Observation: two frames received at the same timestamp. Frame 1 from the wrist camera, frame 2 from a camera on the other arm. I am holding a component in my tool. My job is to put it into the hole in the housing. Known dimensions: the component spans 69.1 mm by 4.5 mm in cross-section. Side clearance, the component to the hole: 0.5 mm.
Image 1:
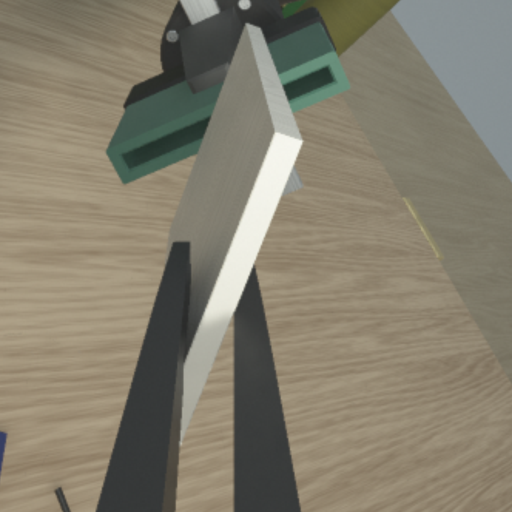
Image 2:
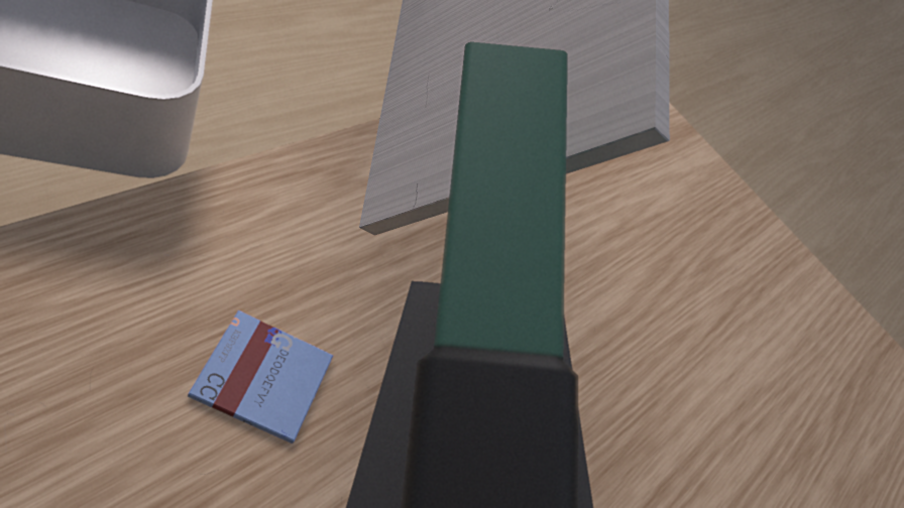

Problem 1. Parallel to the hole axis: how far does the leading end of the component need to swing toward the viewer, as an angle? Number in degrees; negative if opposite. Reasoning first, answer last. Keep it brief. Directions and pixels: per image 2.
Leading end at [488, 192]
30 mm back along its center line: [503, 61]
If it were straight, that would be at [497, 66]
The difference has a component of 5.6 px toward the viewer
At about 3.45 px/mm, that's 5.6 / 3.45 = 1.6 mm
Its rear end leans asin(1.6 / 30) = 3° that way, so its leading end points away from the viewer
So: 3
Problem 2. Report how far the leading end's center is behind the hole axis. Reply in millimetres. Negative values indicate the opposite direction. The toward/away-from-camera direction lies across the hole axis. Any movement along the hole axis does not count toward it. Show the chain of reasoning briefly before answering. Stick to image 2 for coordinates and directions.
Image 2: leading end at [488, 192], hole at [490, 204]
Image 1: leading end at [213, 132], hole at [226, 119]
Let g be the gap along the axis, d the offset away from image 2's camera, and s the offset to the right in image 2
s ≈ -0.5 mm
In image 2 it looks 2.2 mm out along the axis: 0.86 g - 0.51 d = 2.2
In image 1 it looks -3.6 mm across the axis (right is positive): -0.9 d - 0.43 s = -3.6
Solving: g = 5.1 mm, d = 4.2 mm
So: 4.2
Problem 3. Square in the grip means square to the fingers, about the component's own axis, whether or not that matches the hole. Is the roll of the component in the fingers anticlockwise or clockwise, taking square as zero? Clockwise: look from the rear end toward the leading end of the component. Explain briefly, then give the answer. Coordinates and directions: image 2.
Across its leading end, its midline runs from [366, 232] to [662, 134]
Square in the fingers, that would run from [329, 207] to [685, 172]
So it's rolled about 20° clockwise
So: Clockwise
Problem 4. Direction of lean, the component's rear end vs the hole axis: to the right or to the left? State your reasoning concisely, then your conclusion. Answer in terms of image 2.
Leading end at [488, 192]
30 mm back along its center line: [503, 61]
If it were straight, that would be at [497, 66]
The difference has a component of 5.1 px to the right
At about 4.96 px/mm, that's 5.1 / 4.96 = 1.0 mm
Its rear end leans asin(1.0 / 30) = 2° that way, so its leading end points to the left
So: Right
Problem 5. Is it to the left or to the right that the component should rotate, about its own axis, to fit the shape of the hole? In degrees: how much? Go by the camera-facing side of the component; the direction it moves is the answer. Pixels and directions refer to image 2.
Left, 45°
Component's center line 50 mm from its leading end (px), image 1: [212, 203]
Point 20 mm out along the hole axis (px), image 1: [224, 145]
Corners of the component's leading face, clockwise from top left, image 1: [245, 22], [260, 27], [183, 233], [169, 229]
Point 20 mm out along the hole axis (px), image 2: [496, 112]
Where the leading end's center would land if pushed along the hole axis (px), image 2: [486, 215]
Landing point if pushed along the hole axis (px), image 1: [214, 125]
